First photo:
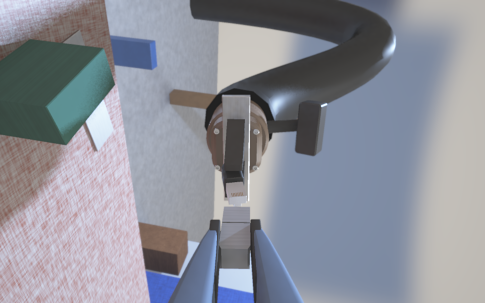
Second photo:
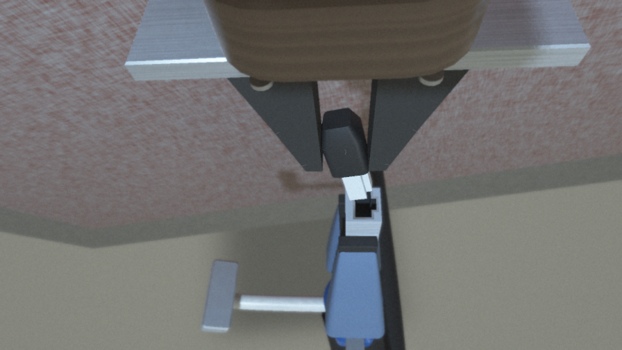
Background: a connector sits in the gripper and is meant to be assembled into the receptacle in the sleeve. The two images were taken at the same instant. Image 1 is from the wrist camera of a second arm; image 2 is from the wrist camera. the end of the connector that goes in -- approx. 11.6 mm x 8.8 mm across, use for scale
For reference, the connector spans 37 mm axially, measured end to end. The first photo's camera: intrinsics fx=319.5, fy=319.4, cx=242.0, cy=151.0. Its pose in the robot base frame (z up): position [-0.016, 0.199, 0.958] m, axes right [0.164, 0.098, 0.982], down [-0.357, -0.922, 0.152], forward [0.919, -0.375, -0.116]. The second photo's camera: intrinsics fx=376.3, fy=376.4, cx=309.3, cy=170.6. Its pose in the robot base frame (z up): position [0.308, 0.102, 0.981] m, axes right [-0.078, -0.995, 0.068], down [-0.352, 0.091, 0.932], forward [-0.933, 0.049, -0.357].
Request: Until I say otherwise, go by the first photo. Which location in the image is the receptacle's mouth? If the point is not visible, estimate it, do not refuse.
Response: [237, 217]
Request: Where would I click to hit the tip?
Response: [237, 200]
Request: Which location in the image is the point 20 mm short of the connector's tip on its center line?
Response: [233, 181]
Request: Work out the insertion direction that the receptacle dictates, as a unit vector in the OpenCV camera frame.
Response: [-0.02, 0.38, -0.93]
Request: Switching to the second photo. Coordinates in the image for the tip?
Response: [358, 187]
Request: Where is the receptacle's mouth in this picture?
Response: [363, 204]
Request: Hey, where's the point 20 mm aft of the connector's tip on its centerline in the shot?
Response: [347, 154]
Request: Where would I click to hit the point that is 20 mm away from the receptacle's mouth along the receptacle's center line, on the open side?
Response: [364, 183]
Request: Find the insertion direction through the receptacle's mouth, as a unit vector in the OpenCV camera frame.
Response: [0.09, 0.48, 0.87]
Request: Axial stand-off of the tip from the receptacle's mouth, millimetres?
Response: 15.8 mm
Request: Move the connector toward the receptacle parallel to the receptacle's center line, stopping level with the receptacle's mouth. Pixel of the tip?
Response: [357, 204]
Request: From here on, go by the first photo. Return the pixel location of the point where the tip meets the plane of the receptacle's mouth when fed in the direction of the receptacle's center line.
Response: [236, 213]
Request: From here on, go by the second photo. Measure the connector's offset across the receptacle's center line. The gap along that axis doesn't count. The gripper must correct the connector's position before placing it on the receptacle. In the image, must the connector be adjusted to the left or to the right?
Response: To the right
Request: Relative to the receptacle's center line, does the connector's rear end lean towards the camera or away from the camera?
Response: away
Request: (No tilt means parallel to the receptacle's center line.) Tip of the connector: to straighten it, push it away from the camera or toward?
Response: Away
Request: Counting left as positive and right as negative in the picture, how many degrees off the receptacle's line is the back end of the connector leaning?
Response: 13°
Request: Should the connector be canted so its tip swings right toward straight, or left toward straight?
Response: Left
